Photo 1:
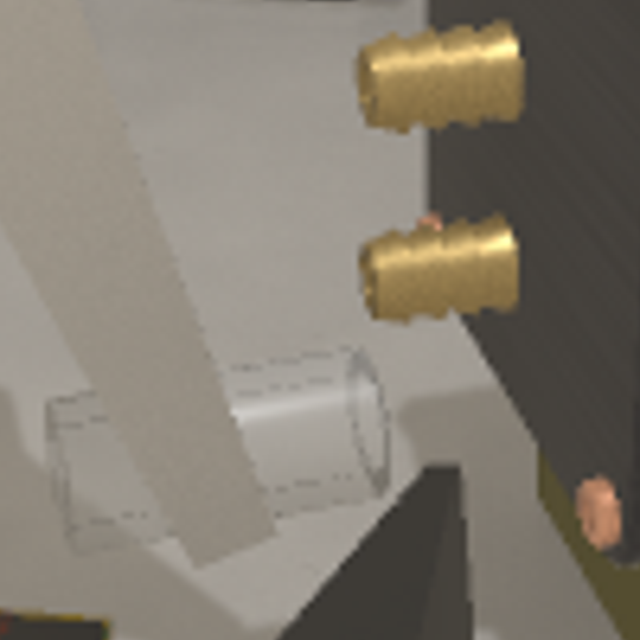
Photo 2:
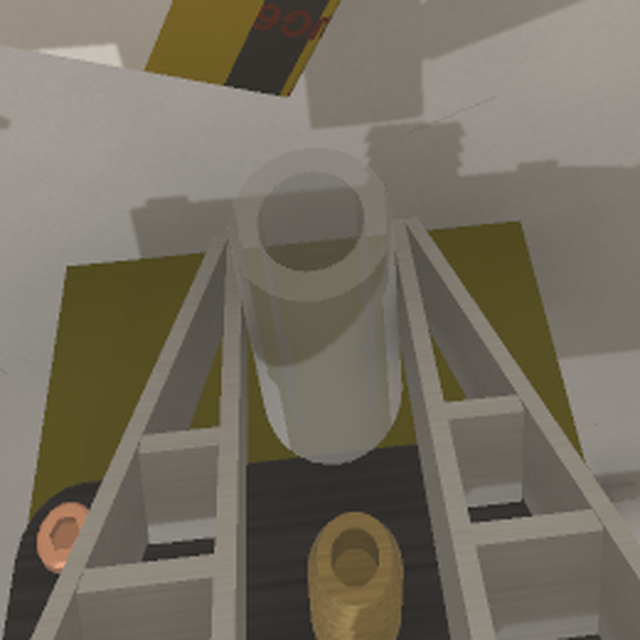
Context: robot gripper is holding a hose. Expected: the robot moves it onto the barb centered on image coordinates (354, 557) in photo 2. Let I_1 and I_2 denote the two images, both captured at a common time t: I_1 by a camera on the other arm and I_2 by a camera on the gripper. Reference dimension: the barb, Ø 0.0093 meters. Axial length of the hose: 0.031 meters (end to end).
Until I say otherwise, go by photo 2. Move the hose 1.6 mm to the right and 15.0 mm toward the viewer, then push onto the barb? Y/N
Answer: No. Swing the hose's rear end 2 deg to the right, pivoting on its leading end. Then make that move, and guide it straight on.
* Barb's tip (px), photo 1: x=369, y=281
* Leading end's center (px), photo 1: x=369, y=421
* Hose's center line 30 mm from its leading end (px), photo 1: x=67, y=476
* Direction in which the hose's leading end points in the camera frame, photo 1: [0.94, -0.18, 0.30]
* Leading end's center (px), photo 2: x=332, y=386
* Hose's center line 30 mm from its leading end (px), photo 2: x=311, y=223
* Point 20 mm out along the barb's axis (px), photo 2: x=352, y=462
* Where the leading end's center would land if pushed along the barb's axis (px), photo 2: x=332, y=388
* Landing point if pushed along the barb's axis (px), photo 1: x=373, y=421
